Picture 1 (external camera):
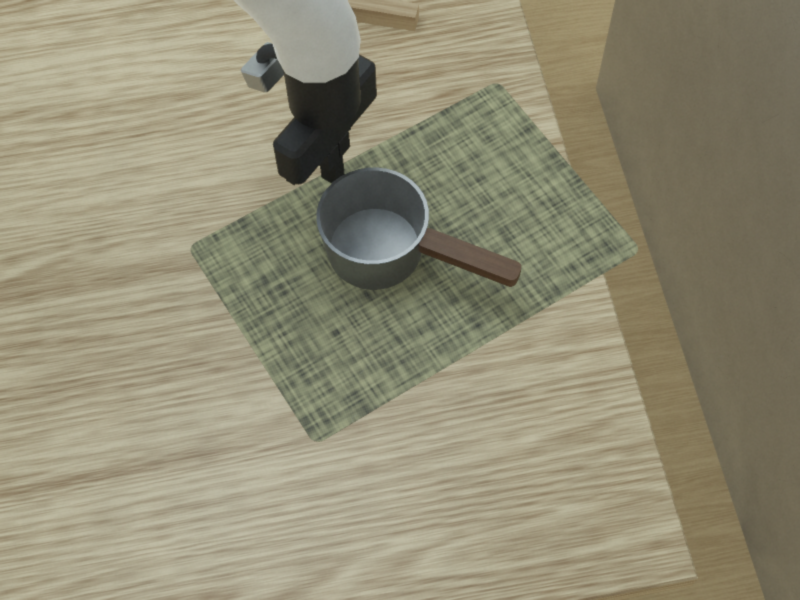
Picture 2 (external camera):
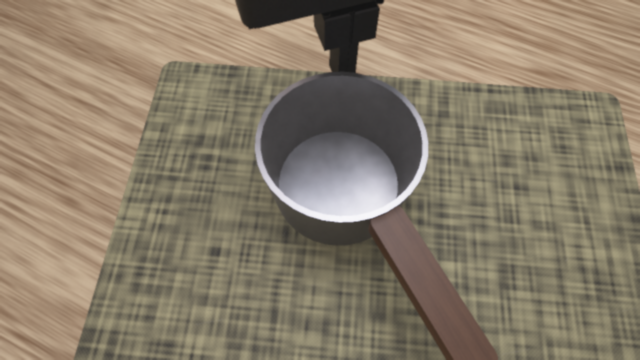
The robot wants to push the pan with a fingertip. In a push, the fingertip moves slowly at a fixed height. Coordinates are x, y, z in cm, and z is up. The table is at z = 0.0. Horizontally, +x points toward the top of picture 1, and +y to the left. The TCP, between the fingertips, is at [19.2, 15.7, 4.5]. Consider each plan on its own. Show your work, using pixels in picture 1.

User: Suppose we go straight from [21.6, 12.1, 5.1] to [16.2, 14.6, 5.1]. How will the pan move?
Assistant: Center of mass: [379, 237]
Path: [368, 154] to [342, 199]
Looking along the push, its line passes 4.6 cm right of the center of mass.
Pushing on the right turns it counterclockwise.
Answer: It slides, and turns counterclockwise by about 25° (seen from above).

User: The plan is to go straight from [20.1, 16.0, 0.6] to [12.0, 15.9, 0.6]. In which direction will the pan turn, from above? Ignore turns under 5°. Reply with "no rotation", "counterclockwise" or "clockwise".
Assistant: Center of mass: [379, 237]
Path: [332, 190] to [331, 258]
Looking along the push, its line passes 5.0 cm right of the center of mass.
Pushing on the right turns it counterclockwise.
Answer: counterclockwise

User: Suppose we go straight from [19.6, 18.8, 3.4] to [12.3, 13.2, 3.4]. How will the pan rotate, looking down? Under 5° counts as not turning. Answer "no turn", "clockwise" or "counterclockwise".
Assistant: Center of mass: [379, 237]
Path: [304, 181] to [356, 241]
Looking along the push, its line passes 2.3 cm right of the center of mass.
Pushing on the right turns it counterclockwise.
Answer: counterclockwise
